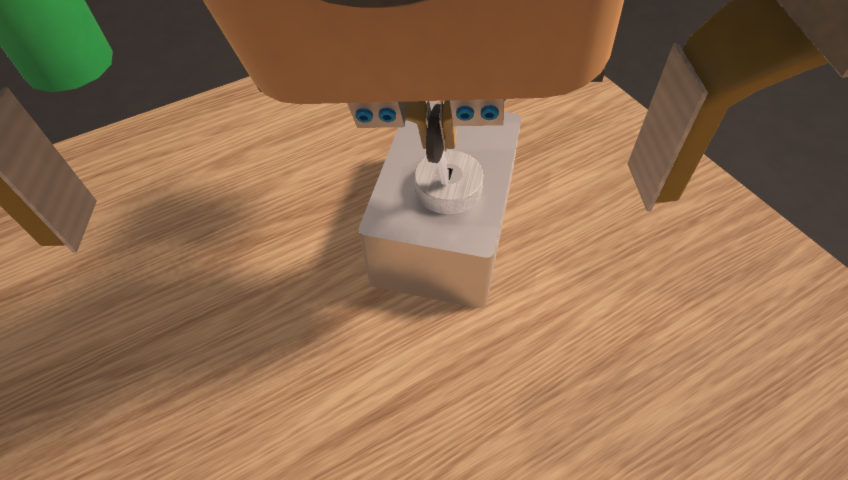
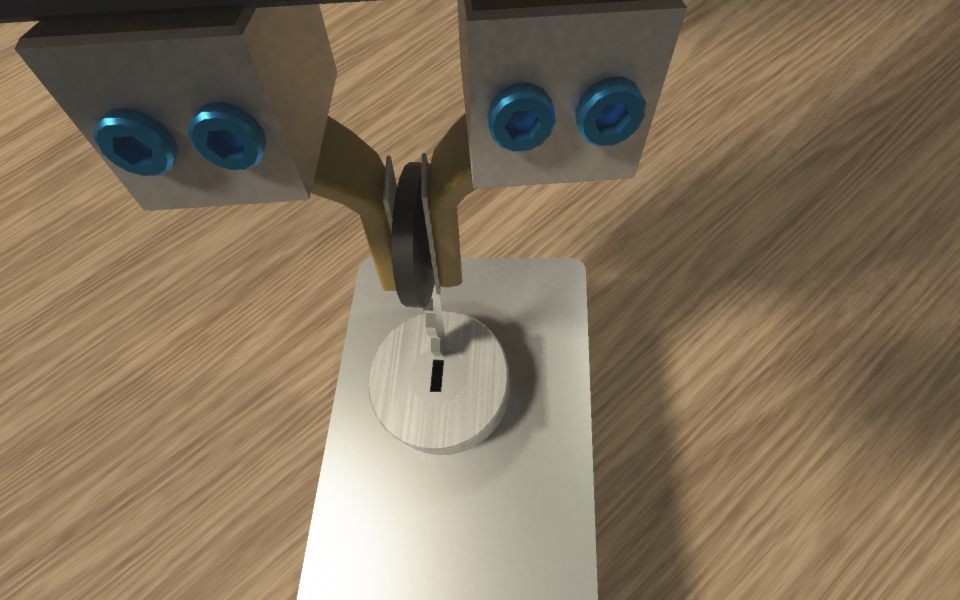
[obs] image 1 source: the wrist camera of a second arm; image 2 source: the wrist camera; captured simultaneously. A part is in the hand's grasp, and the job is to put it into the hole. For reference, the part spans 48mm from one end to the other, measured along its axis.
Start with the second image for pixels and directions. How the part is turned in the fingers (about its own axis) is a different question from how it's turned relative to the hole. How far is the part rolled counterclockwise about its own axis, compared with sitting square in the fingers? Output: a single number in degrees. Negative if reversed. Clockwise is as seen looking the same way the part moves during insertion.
-9

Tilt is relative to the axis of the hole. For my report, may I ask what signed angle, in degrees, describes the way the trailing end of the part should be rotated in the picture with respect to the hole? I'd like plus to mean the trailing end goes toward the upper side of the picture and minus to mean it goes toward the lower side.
-13°

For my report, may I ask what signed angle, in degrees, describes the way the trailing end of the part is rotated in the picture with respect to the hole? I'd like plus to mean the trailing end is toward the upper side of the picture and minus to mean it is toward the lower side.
+13°

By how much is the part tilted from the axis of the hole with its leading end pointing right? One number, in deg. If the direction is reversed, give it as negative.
-4

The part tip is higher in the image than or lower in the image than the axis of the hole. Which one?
Higher

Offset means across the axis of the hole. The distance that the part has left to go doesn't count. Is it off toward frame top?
Yes
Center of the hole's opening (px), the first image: [448, 173]
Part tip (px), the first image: [446, 181]
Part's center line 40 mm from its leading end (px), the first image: [436, 128]
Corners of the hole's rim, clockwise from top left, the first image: [447, 167], [453, 168], [449, 180], [444, 179]
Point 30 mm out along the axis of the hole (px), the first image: [450, 123]
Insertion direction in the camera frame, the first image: [0.02, 0.59, 0.81]
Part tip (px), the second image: [439, 352]
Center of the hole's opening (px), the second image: [437, 375]
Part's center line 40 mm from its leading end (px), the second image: [416, 220]
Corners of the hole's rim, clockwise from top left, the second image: [433, 359], [444, 359], [441, 392], [429, 391]
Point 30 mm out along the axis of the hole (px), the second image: [403, 327]
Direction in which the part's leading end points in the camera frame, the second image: [0.03, 0.60, 0.80]
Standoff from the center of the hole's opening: 0.4 mm
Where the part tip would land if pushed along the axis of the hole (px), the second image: [440, 353]
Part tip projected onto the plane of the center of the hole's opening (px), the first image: [446, 182]

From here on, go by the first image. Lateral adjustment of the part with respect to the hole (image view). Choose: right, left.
Right

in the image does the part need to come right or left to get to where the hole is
right

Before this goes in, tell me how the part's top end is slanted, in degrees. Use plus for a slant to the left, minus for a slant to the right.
+6°

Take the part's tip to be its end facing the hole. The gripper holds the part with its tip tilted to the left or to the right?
The tip is tilted to the right.
